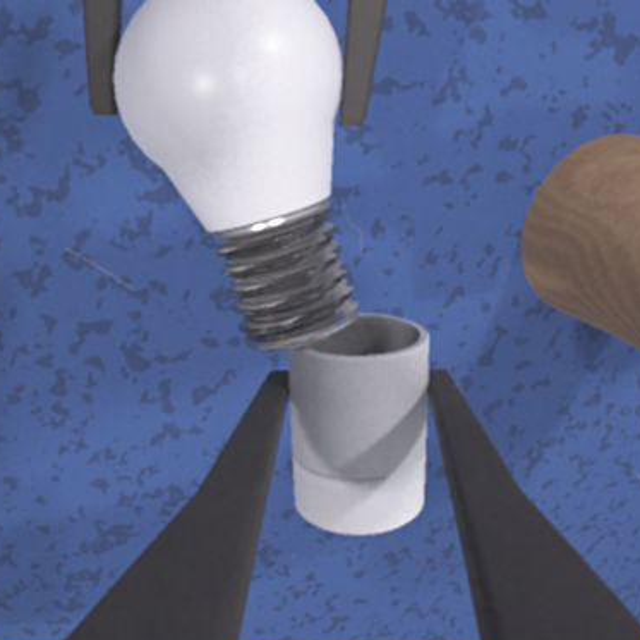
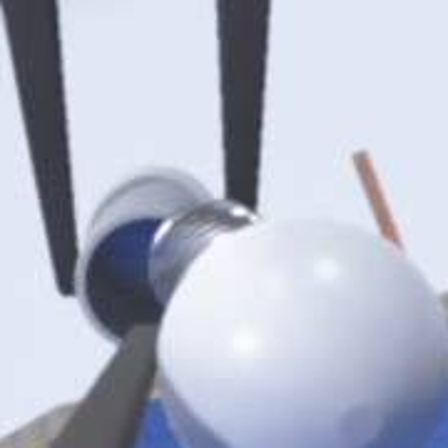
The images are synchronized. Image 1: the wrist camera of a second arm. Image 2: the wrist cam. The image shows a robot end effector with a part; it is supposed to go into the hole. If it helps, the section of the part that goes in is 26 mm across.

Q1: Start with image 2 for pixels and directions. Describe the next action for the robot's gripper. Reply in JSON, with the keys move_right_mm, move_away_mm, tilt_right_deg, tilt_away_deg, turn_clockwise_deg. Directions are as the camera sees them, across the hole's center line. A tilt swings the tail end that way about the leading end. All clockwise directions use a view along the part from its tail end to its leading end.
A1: {"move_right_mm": -11.5, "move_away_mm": 5.6, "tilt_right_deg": -14, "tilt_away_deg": -1, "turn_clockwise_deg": 0}
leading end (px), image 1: (302, 329)
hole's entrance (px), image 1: (358, 334)
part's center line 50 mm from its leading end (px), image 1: (234, 97)
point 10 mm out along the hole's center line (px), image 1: (357, 289)
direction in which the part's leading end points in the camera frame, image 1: [0.26, 0.89, 0.37]
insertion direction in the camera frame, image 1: [0.03, 0.91, 0.42]
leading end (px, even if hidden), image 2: (210, 259)
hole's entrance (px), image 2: (152, 283)
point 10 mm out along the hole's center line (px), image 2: (151, 299)
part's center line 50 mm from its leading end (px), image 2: (295, 352)
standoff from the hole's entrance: 2.9 mm
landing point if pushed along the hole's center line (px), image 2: (210, 255)
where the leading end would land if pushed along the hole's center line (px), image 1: (302, 342)
